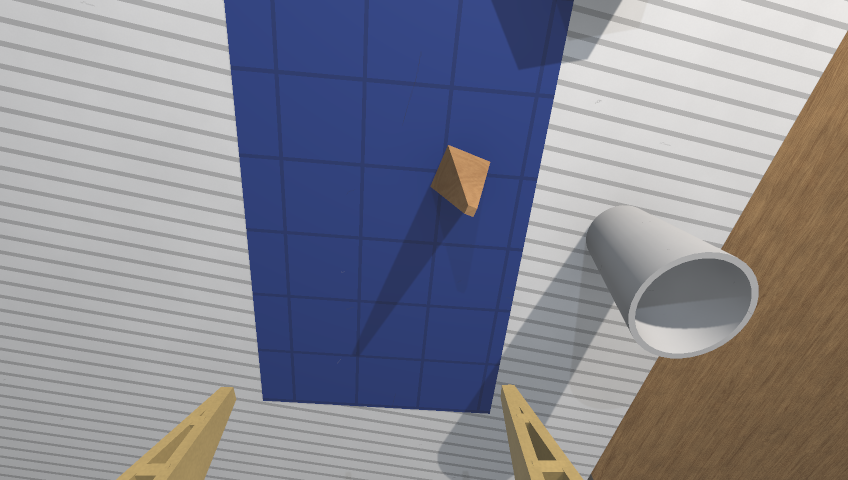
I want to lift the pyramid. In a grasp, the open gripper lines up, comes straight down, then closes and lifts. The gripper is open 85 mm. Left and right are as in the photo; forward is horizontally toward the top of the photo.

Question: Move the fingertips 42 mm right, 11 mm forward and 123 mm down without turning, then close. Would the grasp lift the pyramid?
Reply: No

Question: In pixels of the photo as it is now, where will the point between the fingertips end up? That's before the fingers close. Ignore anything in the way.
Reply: (465, 216)

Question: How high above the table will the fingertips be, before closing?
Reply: 56 mm

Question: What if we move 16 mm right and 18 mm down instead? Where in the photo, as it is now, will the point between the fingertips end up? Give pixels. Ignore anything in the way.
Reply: (417, 355)

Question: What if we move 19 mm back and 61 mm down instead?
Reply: (385, 325)
